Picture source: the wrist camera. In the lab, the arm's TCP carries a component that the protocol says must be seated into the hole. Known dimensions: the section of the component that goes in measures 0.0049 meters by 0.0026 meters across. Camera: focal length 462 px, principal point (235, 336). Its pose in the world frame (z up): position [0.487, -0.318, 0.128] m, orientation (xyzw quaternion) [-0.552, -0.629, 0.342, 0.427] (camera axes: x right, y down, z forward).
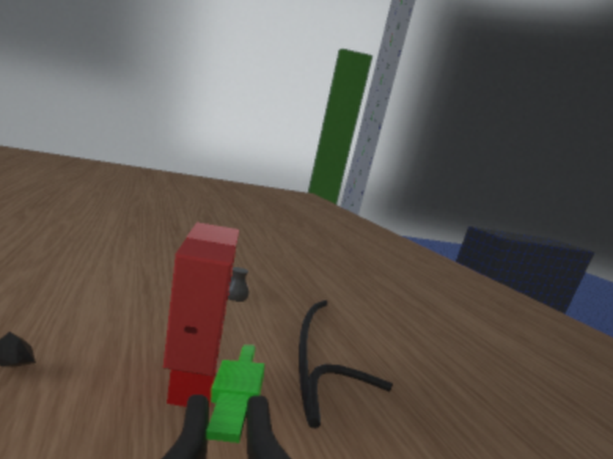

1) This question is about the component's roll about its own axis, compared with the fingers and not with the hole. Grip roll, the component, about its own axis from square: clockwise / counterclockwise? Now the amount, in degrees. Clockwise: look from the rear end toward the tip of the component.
Can't tell exactly from this view: somewhere between 10 degrees clockwise and 22 degrees counterclockwise. A closer look or another angle would help.

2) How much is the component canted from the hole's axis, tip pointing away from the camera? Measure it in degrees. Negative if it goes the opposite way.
-3

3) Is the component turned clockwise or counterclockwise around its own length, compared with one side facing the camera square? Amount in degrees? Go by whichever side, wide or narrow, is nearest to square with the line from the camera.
Hard to tell from this view: somewhere between 10 degrees clockwise and 22 degrees counterclockwise. I'd look again from closer, or from another side.

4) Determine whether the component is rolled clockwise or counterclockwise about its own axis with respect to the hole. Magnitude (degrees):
Unclear from this view: somewhere between 7 degrees clockwise and 26 degrees counterclockwise. A closer look or another angle would help.

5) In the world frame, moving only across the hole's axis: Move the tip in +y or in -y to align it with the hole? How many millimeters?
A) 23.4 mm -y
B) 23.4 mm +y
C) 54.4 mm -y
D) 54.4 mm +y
A

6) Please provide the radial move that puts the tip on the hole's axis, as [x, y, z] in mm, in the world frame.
[-0.5, -23.4, -0.6]

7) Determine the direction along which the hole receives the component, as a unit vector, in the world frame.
[-1.00, 0.02, 0.00]

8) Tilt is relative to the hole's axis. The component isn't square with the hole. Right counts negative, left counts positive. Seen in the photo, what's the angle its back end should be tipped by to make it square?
-6°

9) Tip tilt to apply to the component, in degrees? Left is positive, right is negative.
+6°
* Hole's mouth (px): (190, 330)
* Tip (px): (249, 347)
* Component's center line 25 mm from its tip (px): (239, 382)
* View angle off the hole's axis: 24 degrees
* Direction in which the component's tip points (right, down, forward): [0.16, -0.43, 0.89]
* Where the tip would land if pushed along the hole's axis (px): (249, 338)
